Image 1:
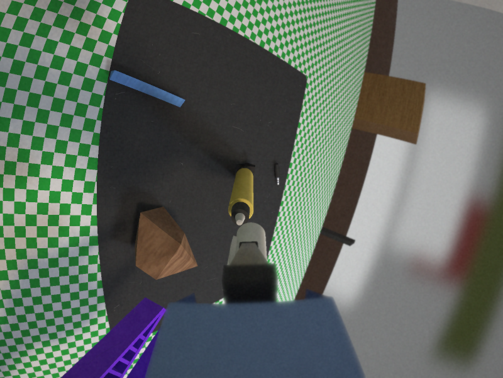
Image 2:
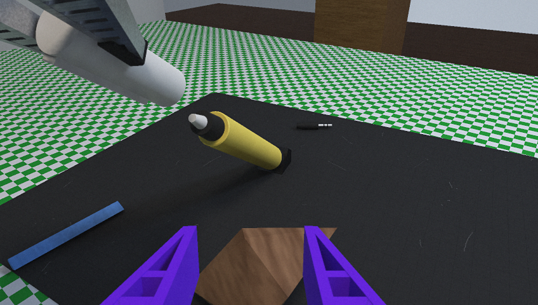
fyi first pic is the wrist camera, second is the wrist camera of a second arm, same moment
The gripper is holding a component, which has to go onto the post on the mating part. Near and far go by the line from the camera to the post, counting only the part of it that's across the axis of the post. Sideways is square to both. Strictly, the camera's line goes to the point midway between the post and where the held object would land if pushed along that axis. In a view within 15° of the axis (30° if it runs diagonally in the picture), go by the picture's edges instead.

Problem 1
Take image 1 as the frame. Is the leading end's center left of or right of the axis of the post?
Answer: right
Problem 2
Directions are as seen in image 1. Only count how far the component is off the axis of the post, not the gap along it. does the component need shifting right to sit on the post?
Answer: no
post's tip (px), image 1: (239, 222)
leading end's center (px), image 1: (251, 235)
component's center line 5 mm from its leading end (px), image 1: (250, 239)
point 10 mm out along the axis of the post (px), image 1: (238, 229)
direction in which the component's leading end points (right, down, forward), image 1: [0.02, -0.32, 0.95]
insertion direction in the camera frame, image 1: [0.00, -0.32, 0.95]
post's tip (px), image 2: (192, 117)
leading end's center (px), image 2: (168, 87)
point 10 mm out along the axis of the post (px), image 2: (180, 112)
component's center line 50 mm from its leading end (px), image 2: (71, 33)
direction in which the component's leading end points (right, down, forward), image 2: [0.34, 0.15, 0.93]
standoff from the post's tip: 0.0200 m
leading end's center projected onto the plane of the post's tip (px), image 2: (192, 101)
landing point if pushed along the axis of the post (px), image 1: (251, 221)
